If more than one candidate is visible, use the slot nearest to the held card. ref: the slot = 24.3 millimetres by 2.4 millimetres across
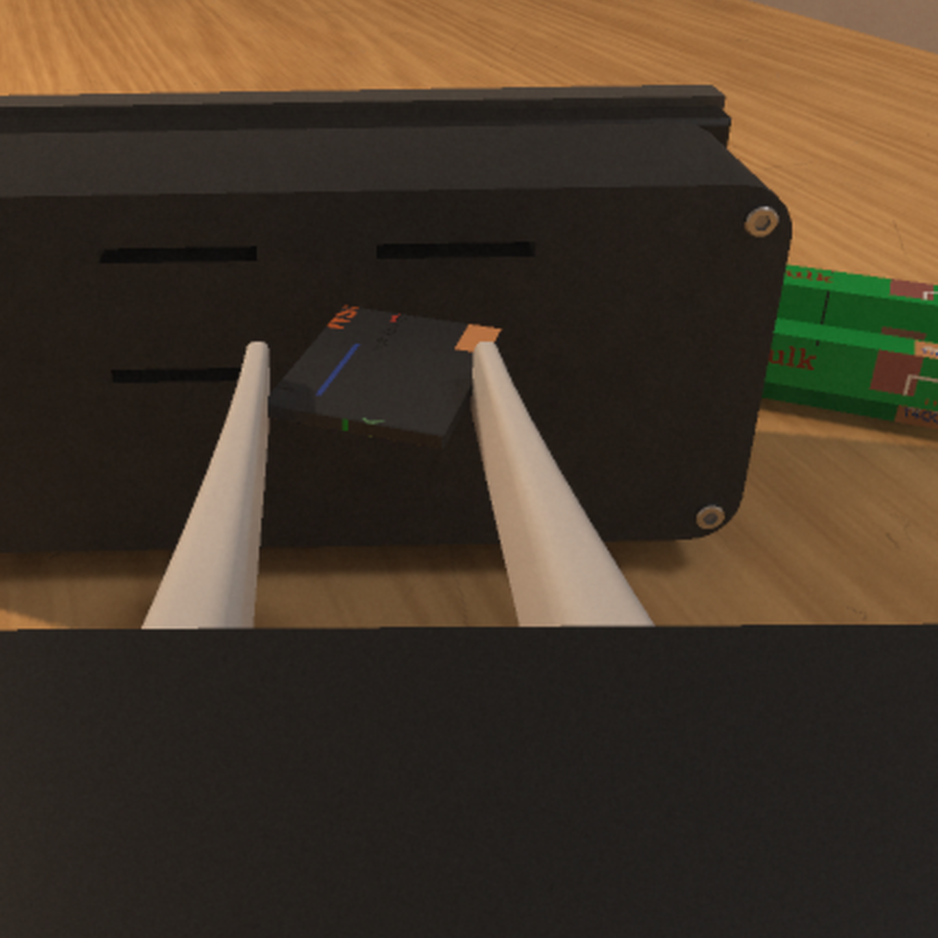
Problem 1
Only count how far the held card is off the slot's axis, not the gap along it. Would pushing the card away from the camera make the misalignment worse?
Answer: Yes

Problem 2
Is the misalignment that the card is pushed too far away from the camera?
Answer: Yes

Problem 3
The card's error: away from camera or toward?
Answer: Away from the camera.

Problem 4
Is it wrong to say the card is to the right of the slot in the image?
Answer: Yes

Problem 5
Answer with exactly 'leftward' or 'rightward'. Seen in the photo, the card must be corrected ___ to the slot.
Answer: rightward

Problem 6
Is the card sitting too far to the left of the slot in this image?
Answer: Yes

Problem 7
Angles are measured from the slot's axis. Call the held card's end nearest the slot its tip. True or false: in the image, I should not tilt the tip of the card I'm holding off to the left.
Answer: False

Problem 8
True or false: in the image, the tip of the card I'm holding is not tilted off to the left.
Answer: True
